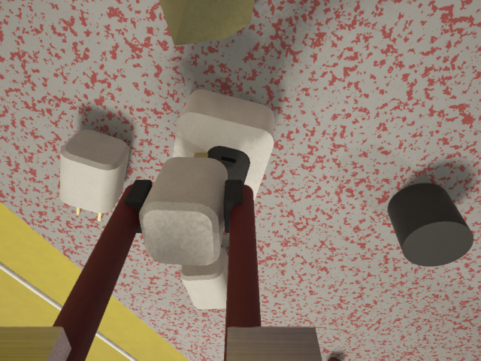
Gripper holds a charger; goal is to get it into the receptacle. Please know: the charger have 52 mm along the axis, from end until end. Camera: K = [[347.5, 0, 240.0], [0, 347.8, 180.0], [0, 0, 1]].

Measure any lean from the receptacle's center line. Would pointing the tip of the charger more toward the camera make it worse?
No

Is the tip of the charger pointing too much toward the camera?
No

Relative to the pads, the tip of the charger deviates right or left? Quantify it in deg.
Right, 4 deg

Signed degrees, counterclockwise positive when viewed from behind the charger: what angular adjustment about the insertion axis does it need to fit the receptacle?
-14

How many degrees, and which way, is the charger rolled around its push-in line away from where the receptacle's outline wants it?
14° counterclockwise.

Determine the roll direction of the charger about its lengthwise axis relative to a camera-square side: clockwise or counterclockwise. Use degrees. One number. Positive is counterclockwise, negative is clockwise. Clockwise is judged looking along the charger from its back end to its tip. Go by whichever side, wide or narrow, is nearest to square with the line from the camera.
18

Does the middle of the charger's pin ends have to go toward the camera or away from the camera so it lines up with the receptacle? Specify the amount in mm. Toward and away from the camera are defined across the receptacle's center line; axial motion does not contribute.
0 mm
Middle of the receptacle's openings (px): (225, 170)
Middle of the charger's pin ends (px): (202, 165)
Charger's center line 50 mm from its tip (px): (180, 235)
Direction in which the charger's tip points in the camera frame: [0.07, -0.54, 0.84]

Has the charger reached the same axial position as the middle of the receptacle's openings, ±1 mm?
Yes
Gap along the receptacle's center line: 1 mm
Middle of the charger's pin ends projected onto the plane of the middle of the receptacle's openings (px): (202, 164)
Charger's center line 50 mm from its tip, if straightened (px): (179, 242)
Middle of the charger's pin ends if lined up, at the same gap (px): (225, 171)
